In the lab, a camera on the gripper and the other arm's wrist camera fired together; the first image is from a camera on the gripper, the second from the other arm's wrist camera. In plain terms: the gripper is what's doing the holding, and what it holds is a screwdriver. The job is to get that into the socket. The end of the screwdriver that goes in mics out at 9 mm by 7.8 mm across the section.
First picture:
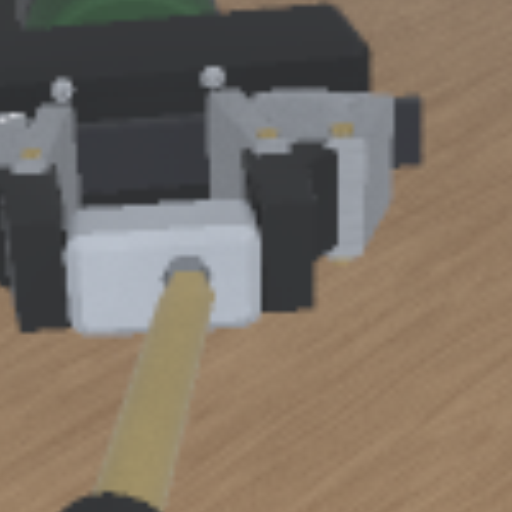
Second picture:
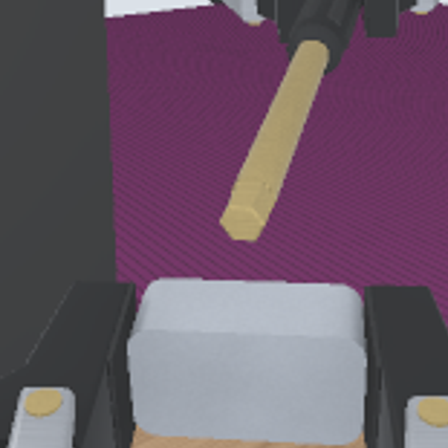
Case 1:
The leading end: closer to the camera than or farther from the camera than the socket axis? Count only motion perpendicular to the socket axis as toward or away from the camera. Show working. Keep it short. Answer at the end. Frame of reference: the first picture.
The first picture: leading end at (188,292), socket at (186,277)
The second picture: leading end at (241,225), socket at (229,315)
Let g be the gap along the axis, d the offset away from the first picture's camera, and s the offset to the right in the first picture
s ≈ 0.0 mm
In the first picture it looks 2.5 mm out along the axis: 0.4 g + 0.92 d = 2.5
In the second picture it looks 16.9 mm out along the axis: 0.6 g - 0.8 d - 0.07 s = 16.9
Solving: g = 20.1 mm, d = -6.0 mm
=> closer

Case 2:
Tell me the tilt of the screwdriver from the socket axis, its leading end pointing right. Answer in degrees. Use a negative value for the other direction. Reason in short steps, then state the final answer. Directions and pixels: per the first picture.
Leading end at (188,292)
50 mm back along its center line: (152,416)
If it were straight, that would be at (207,438)
The difference has a component of 51.3 px left
At about 7.26 px/mm, that's 51.3 / 7.26 = 7.1 mm
Its rear end leans asin(7.1 / 50) = 8° that way, so its leading end points right
=> +8

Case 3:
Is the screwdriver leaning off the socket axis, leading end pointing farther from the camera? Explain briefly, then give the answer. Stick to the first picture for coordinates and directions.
Leading end at (188,292)
50 mm back along its center line: (152,416)
If it were straight, that would be at (207,438)
The difference has a component of 26.7 px closer to the camera
At about 6.32 px/mm, that's 26.7 / 6.32 = 4.2 mm
Its rear end leans asin(4.2 / 50) = 5° that way, so its leading end points farther from the camera
=> yes
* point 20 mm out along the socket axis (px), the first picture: (192,324)
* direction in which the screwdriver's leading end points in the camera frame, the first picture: [0.18, -0.41, 0.89]
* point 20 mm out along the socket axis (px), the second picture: (239,252)
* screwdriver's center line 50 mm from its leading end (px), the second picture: (289,109)
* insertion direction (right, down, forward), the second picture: [-0.10, 0.41, -0.91]
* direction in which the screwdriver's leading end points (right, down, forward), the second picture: [-0.24, 0.47, -0.85]
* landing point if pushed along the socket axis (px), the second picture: (230,285)
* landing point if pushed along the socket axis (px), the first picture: (182,247)
